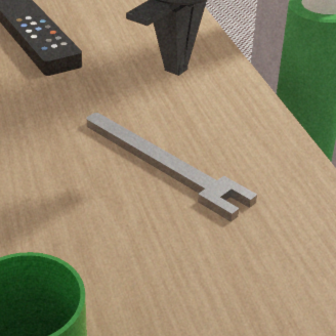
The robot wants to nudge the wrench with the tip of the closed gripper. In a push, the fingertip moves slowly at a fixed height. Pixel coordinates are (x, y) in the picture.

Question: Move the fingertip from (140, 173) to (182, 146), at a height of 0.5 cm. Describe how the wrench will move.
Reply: It slides, and turns clockwise by about 25° (seen from above).
